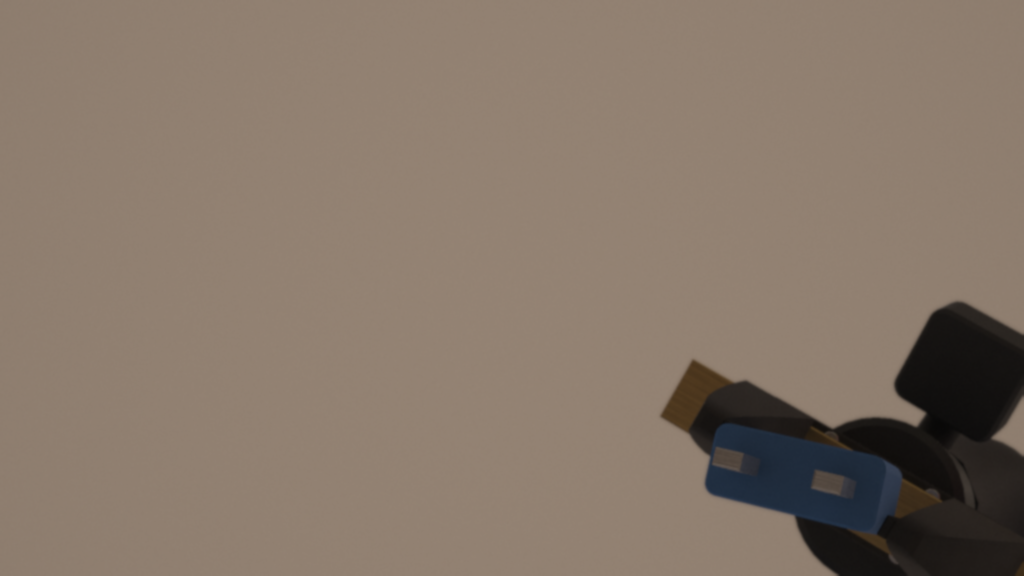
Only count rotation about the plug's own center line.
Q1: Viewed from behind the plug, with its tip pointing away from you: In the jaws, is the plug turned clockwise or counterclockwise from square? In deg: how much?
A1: clockwise, 18 deg
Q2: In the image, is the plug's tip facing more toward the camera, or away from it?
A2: toward
